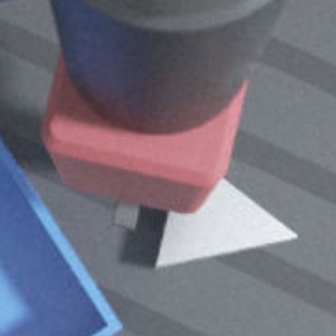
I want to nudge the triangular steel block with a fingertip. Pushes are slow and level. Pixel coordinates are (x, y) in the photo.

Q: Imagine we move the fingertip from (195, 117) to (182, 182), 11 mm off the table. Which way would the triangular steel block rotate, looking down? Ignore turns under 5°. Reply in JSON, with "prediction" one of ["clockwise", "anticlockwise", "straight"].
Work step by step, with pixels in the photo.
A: In the photo, it goes mostly down.
The center of mass is at (210, 219).
The push's line passes left of the center of mass.
Pushing down, left of the center of mass, turns it counterclockwise.
Answer: {"prediction": "anticlockwise"}
